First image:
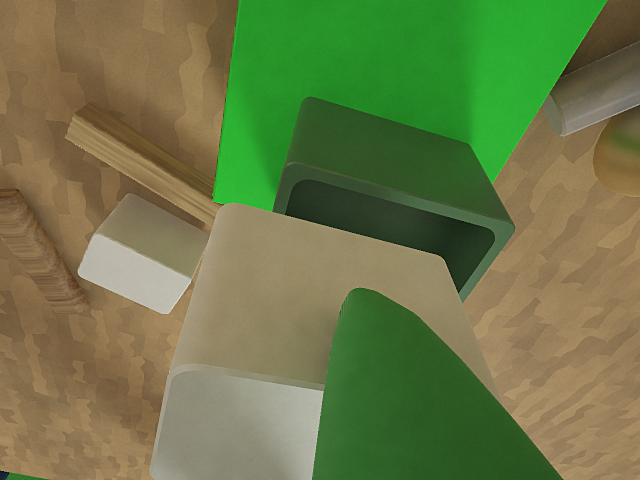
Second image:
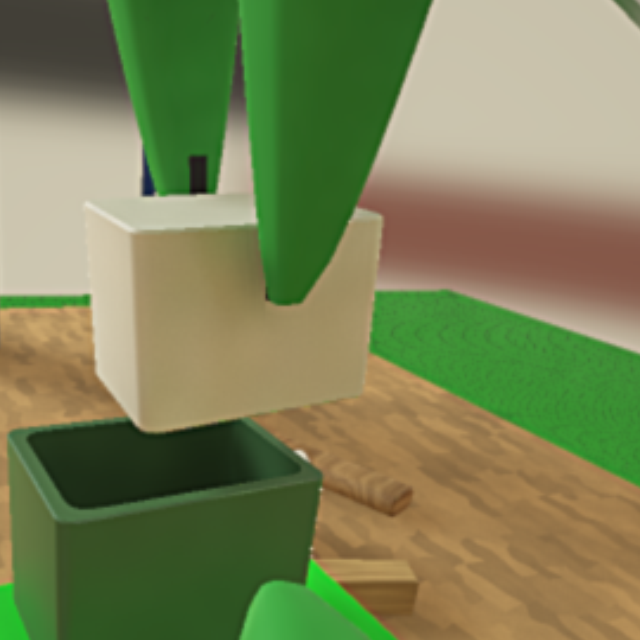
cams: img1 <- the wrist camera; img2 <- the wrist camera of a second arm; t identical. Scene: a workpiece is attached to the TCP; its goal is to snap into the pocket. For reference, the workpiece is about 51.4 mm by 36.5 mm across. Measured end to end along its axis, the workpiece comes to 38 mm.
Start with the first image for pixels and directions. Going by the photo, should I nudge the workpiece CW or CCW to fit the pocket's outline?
Nudge it 3° CCW.
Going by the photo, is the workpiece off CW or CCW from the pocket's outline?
It's off 3° CW.
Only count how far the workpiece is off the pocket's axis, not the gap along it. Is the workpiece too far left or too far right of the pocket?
left
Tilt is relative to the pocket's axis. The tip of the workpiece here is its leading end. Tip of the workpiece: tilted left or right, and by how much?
Left by 5°
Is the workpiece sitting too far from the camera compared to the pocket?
No
